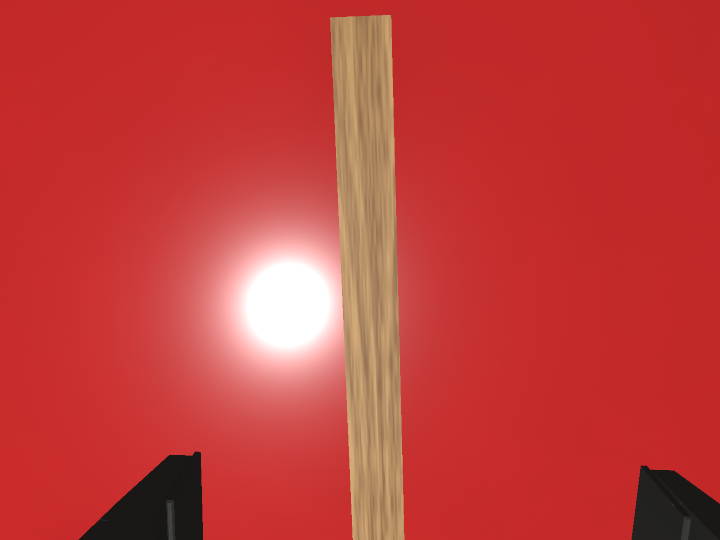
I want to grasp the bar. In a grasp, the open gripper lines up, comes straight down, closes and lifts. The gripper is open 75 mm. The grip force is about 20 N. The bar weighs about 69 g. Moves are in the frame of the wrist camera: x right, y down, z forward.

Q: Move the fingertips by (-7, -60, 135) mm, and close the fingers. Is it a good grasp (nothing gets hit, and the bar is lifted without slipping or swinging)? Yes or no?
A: Yes

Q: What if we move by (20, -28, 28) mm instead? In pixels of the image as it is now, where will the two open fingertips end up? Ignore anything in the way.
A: (327, 324) and (670, 334)

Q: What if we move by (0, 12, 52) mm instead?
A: (254, 469) and (544, 478)

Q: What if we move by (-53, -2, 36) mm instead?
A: (12, 433) and (334, 443)

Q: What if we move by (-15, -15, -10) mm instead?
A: (93, 427) and (569, 441)
